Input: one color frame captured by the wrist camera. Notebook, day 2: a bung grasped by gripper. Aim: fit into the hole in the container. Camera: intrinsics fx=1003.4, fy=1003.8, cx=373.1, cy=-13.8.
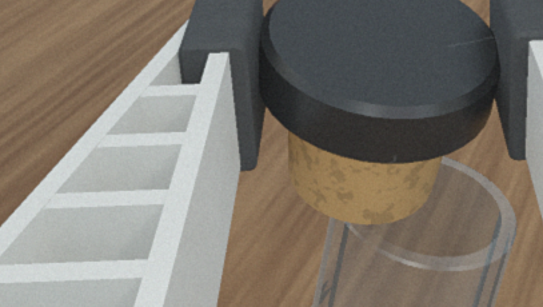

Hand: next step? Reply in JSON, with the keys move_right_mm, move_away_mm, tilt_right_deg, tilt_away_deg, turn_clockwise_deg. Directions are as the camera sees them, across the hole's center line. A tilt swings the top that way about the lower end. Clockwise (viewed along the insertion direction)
{"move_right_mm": 10.2, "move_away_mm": 6.2, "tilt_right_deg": 2, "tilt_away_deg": 7, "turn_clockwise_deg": 0}
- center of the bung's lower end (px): (361,171)
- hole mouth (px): (426,204)
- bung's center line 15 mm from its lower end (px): (374,85)
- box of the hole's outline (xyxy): [351, 158, 501, 256]
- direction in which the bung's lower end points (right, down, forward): [-0.13, 0.84, 0.53]
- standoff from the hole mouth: 7 mm
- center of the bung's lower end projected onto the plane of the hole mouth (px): (352,213)
